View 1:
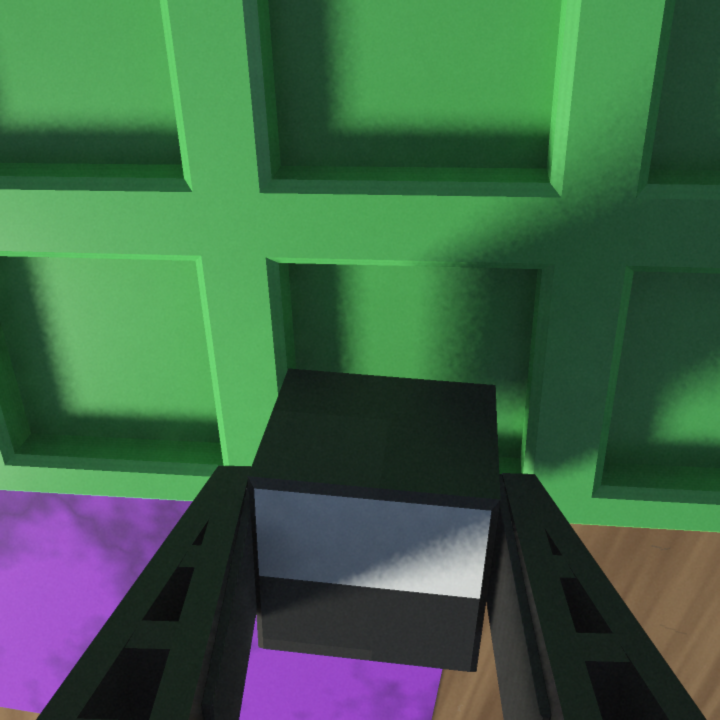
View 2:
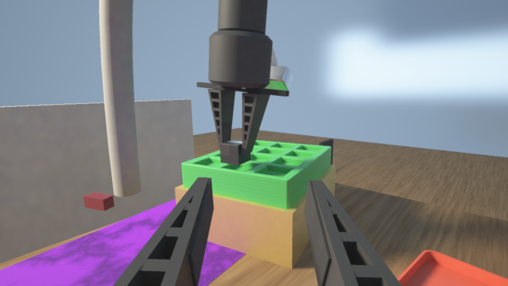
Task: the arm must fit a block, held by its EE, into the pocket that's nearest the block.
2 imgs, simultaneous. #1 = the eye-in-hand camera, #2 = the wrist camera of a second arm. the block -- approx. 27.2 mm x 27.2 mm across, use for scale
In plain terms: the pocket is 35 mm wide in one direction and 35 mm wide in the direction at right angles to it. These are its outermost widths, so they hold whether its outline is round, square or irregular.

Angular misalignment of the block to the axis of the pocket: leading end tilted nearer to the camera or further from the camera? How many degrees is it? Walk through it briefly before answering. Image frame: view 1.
If it were straight, the block would be seen about 37° from end-on
It's seen about 37° from end-on
Its back end leans 37 - 37 = 0°
So: 0°

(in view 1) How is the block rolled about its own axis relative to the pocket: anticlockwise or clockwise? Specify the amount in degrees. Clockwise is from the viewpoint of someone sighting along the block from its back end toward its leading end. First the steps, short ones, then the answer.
Across its leading end, its midline runs from [297, 447] to [478, 463]
Matched to the pocket, that would run from [298, 451] to [479, 460]
So it's rolled about 3° clockwise
So: clockwise, 3°

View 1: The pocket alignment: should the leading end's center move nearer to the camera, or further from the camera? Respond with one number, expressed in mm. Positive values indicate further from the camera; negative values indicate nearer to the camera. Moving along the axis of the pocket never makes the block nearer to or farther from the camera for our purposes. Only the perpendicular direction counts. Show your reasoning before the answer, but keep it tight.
View 1: leading end at [387, 455], pocket at [406, 383]
View 2: leading end at [235, 161], pocket at [240, 165]
Let g be the gap along the axis, d the offset away from view 1's camera, and s the offset to the right in view 1
s ≈ -1.3 mm
In view 1 it looks 10.4 mm out along the axis: 0.53 g + 0.85 d + 0.01 s = 10.4
In view 2 it looks 5.2 mm out along the axis: 0.96 g - 0.21 d - 0.17 s = 5.2
Solving: g = 6.9 mm, d = 7.9 mm
So: -7.9
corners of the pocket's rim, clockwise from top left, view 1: [276, 266], [542, 273], [522, 486], [293, 474]
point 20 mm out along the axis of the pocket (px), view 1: [395, 470]
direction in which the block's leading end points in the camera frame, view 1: [0.12, -0.50, 0.86]
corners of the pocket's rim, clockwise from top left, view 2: [221, 167], [236, 160], [259, 163], [245, 171]
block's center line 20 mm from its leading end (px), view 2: [235, 146]
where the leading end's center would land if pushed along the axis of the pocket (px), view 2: [236, 167]
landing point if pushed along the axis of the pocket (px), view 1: [391, 427]

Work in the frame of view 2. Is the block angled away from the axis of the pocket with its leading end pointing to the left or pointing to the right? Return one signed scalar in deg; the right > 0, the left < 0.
0
